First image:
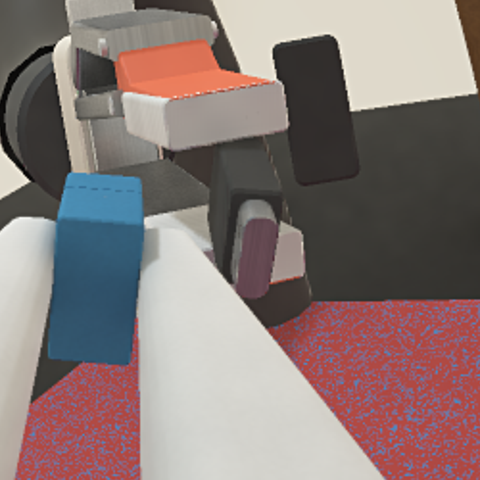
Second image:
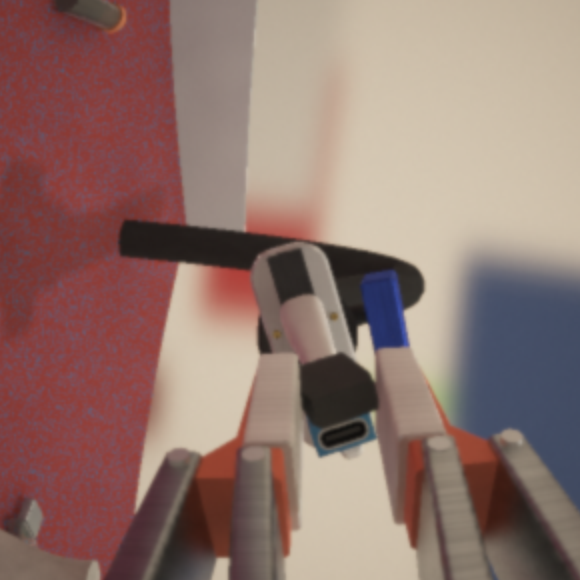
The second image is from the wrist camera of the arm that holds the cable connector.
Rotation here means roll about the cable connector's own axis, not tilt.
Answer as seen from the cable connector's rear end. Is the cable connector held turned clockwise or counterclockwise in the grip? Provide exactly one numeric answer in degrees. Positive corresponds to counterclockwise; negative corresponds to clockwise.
13
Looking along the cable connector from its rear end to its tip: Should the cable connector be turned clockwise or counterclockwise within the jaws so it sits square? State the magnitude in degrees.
Clockwise, 13°
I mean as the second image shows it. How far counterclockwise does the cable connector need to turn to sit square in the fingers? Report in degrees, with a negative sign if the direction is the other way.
-13
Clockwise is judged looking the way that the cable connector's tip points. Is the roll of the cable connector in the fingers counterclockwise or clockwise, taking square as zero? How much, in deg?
Counterclockwise, 13°
